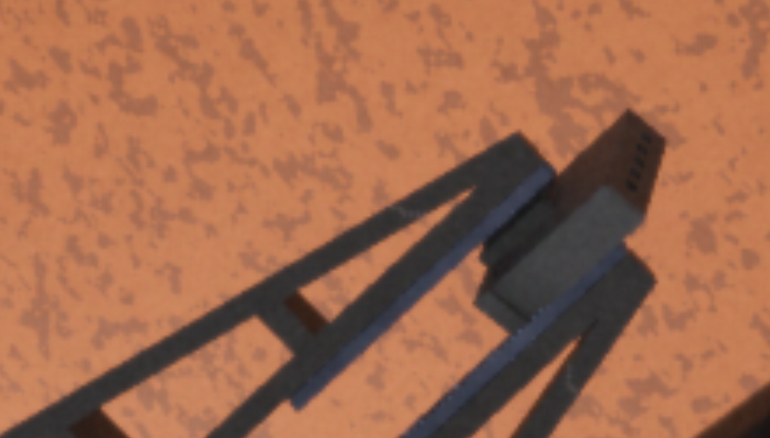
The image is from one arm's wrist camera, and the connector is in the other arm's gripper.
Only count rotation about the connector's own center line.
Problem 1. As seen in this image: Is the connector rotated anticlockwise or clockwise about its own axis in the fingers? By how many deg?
13.7° anticlockwise
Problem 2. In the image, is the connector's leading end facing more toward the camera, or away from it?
Toward
